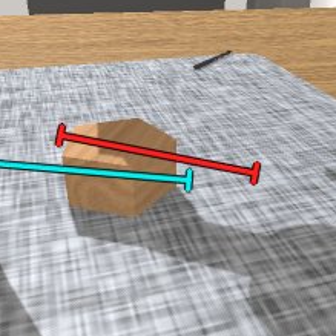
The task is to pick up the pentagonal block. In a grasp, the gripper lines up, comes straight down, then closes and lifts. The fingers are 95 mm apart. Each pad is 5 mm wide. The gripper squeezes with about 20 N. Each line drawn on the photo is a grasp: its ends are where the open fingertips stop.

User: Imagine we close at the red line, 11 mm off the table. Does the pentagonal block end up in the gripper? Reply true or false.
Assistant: false
